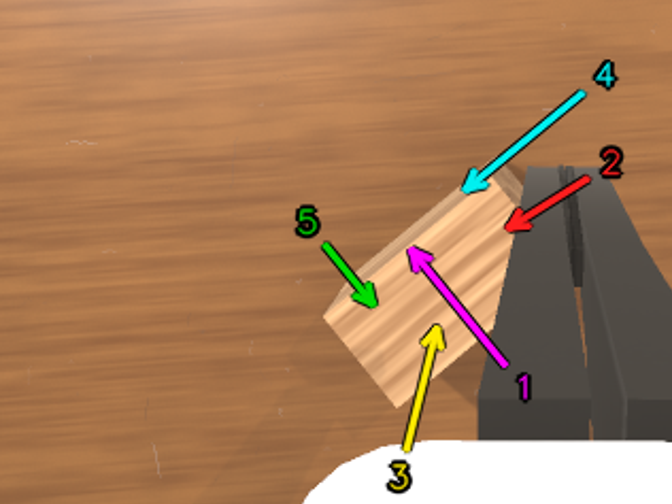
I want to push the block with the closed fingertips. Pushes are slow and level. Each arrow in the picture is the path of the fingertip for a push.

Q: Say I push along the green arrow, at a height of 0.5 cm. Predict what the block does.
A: It slides, and turns counterclockwise by about 30° (seen from above).
